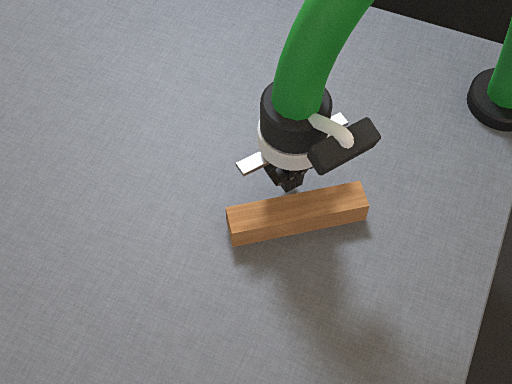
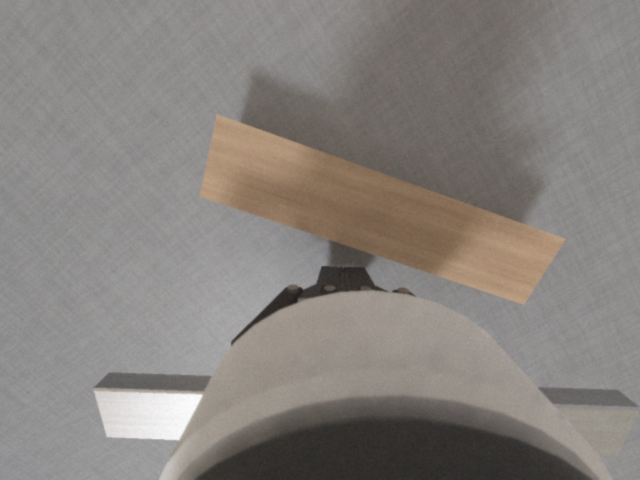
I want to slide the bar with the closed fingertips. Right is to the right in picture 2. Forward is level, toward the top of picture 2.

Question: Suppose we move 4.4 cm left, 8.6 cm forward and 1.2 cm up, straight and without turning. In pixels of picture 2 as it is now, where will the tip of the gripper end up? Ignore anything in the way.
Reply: [236, 94]

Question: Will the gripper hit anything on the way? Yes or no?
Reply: Yes
